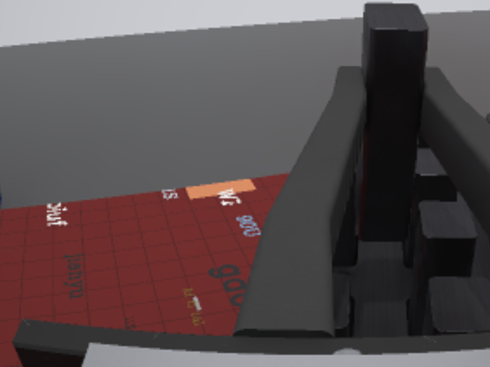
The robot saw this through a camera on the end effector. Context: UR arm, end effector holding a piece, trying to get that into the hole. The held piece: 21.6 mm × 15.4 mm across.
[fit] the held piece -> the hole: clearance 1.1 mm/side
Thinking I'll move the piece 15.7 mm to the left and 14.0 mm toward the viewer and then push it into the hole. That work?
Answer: Not yet. Swing the piece's top 8 degrees away from the viewer, pivoting on its lower end. Turn it 5 degrees clockwise, as seen from its top. Then make that move, and slide it straight in.
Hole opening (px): x=326, y=315
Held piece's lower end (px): x=380, y=220
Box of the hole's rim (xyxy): [294, 292, 355, 340]
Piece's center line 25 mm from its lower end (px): x=385, y=153
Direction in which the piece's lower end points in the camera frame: [-0.01, 0.91, 0.42]
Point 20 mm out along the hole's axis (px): x=327, y=264
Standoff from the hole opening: 28.2 mm
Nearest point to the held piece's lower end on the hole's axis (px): x=328, y=241
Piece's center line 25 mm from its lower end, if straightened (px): x=384, y=147
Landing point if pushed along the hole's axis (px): x=375, y=292
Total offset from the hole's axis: 21.0 mm
